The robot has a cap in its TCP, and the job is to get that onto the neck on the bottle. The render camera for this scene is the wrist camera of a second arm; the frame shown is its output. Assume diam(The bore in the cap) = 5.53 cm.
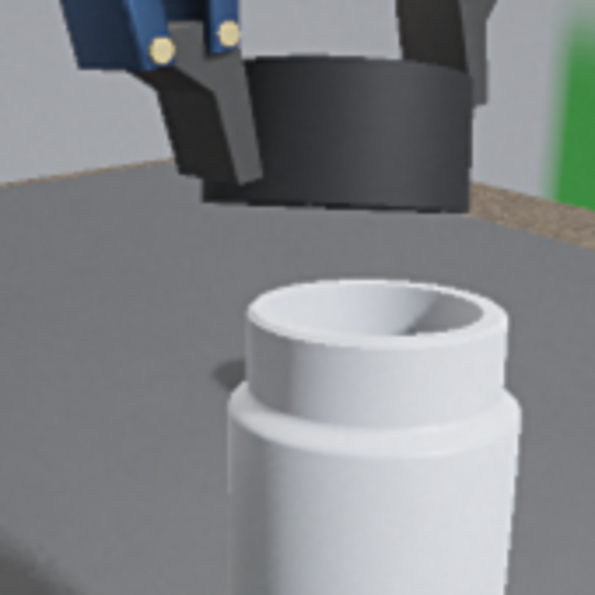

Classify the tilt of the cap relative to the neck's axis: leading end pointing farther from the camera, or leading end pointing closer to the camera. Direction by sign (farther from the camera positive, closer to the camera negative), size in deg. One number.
-10

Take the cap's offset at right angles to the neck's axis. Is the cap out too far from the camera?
Yes

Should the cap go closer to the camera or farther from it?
Closer

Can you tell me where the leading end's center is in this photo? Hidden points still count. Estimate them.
(335, 207)

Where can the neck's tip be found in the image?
(377, 307)

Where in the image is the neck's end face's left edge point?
(253, 304)

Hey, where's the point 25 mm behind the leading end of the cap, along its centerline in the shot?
(339, 96)

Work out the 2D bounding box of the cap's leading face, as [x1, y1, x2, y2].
[201, 201, 468, 213]

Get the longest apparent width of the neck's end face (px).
249 px

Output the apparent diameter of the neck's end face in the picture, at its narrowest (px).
60 px

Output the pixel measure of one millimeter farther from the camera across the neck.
1.2

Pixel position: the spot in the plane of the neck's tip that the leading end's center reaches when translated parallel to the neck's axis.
(333, 285)

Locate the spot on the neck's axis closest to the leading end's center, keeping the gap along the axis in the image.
(380, 223)
